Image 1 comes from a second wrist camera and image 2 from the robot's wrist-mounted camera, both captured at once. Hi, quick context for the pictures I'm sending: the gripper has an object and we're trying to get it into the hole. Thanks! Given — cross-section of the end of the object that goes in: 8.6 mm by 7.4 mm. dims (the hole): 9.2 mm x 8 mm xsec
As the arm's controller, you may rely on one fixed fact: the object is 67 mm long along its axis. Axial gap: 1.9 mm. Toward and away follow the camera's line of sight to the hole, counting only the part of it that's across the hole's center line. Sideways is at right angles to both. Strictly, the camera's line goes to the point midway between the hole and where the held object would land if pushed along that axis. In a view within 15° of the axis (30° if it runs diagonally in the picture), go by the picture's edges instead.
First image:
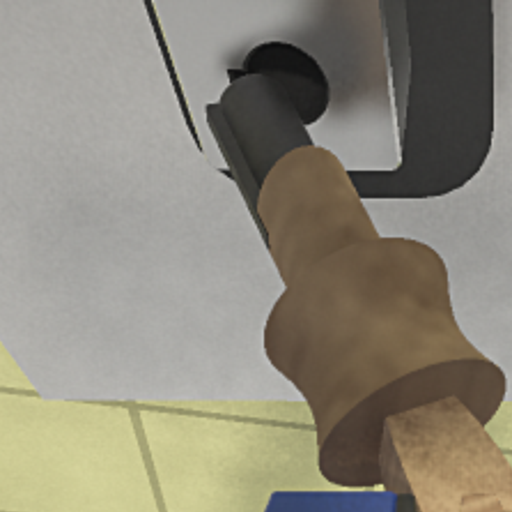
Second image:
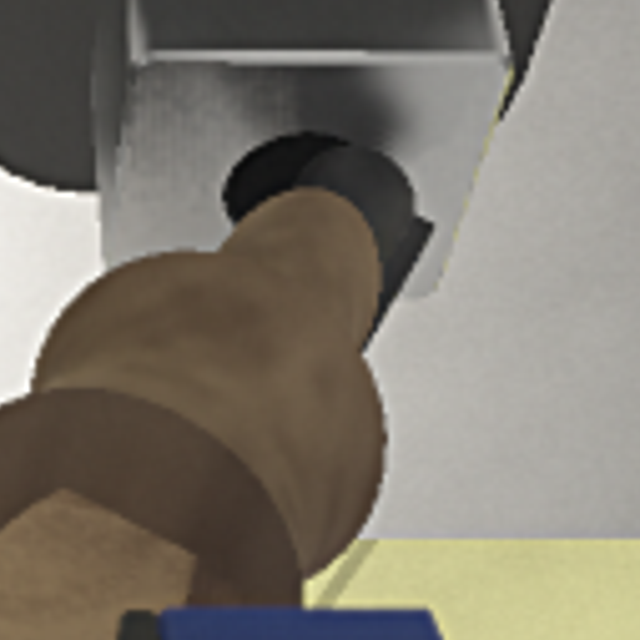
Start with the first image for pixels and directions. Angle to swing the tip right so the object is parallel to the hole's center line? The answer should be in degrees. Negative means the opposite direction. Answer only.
30
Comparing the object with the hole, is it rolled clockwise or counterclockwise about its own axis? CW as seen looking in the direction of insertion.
clockwise
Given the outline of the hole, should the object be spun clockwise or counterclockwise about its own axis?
counterclockwise
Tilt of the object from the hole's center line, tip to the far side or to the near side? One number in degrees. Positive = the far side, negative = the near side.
-1
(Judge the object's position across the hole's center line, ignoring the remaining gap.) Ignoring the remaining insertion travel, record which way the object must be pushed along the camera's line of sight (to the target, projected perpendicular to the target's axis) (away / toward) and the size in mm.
Toward, 2.2 mm
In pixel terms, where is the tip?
[252, 104]
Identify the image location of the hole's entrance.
[285, 86]
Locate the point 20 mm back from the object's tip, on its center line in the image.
[329, 258]
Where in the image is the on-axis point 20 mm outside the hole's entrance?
[255, 214]
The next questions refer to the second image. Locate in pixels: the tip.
[356, 202]
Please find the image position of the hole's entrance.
[295, 189]
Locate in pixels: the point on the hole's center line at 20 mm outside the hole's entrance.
[333, 447]
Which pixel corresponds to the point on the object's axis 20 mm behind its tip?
[246, 368]
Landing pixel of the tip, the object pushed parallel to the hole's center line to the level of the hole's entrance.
[352, 179]
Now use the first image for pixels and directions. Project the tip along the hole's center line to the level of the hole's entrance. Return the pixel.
[255, 93]
